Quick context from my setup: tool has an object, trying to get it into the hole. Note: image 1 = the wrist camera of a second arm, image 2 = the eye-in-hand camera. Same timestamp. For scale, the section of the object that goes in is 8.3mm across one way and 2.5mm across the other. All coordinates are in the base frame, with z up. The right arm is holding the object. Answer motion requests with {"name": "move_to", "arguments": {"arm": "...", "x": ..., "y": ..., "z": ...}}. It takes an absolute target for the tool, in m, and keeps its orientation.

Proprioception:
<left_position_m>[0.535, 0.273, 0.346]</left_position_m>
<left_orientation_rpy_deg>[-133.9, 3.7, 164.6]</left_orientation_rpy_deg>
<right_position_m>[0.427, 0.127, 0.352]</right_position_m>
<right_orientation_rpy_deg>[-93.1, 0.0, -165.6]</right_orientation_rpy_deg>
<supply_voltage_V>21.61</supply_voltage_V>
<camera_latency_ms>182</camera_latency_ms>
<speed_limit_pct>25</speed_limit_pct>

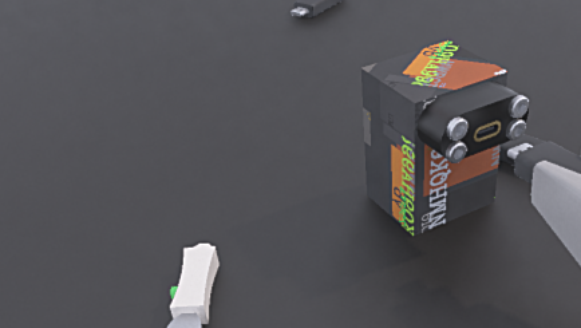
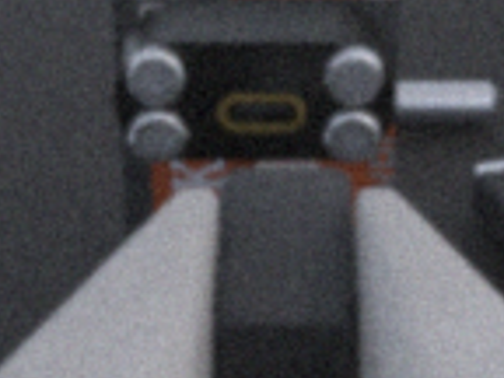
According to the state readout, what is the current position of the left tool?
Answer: [0.535, 0.273, 0.346]
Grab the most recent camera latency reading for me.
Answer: 182 ms
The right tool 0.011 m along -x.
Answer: {"name": "move_to", "arguments": {"arm": "right", "x": 0.416, "y": 0.127, "z": 0.352}}
